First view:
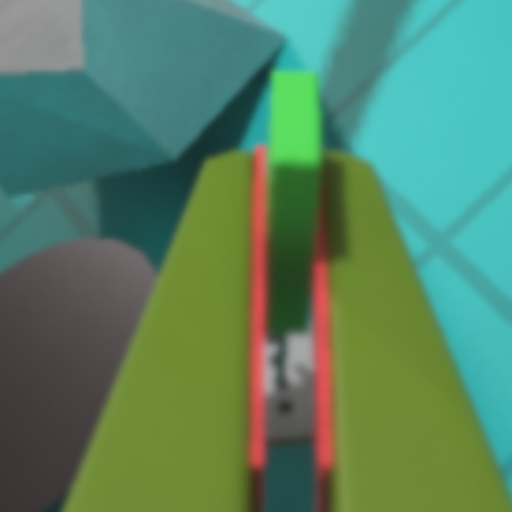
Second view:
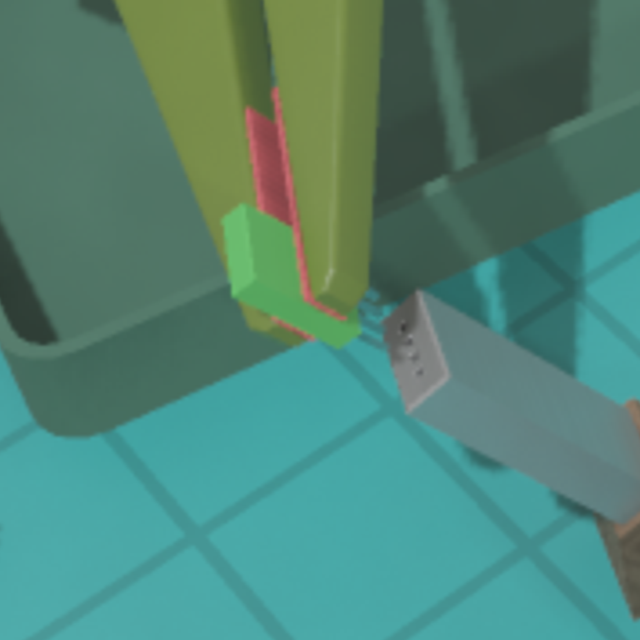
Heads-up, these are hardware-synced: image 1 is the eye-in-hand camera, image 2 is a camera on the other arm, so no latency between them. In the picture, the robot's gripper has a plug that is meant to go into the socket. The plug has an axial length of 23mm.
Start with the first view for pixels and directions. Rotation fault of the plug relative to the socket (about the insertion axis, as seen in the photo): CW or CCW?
CW
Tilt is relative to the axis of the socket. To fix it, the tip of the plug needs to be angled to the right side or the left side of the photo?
It needs to be angled to the right side.
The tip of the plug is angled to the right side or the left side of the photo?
It is angled to the left side.
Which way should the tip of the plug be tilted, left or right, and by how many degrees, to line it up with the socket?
Right, 2 degrees
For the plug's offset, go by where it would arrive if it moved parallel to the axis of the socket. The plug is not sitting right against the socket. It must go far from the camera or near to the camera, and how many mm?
Far from the camera, by 2 mm.
